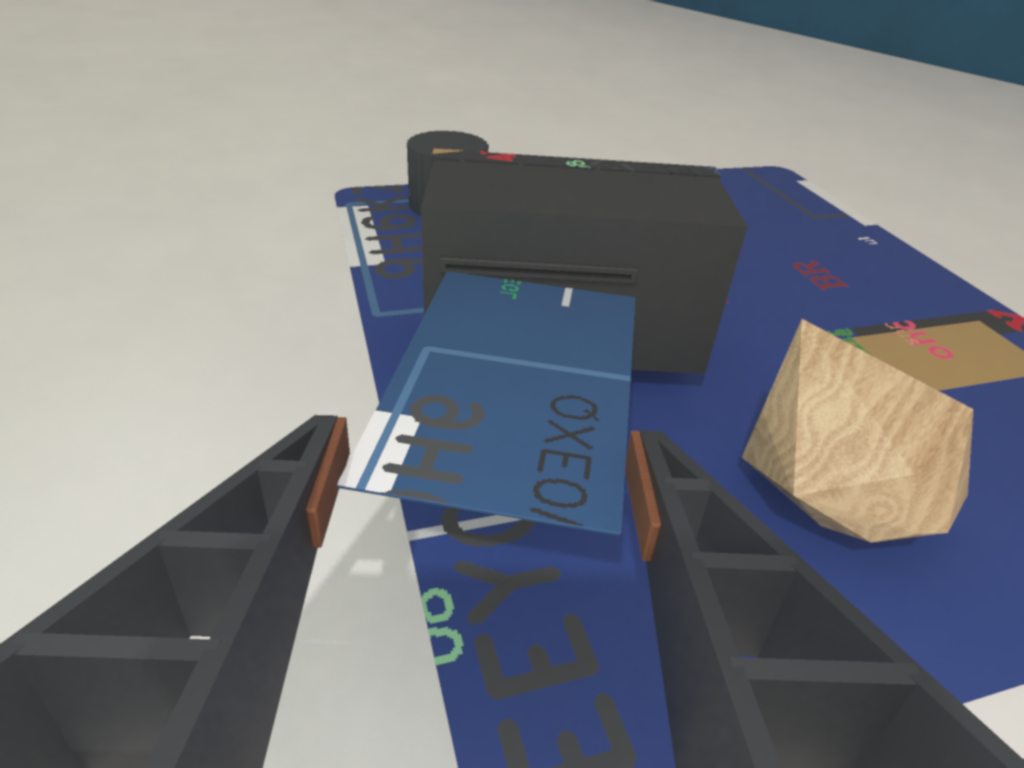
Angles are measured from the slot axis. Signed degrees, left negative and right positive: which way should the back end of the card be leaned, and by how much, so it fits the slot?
+9°

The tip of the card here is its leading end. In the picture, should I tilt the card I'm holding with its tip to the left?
Yes
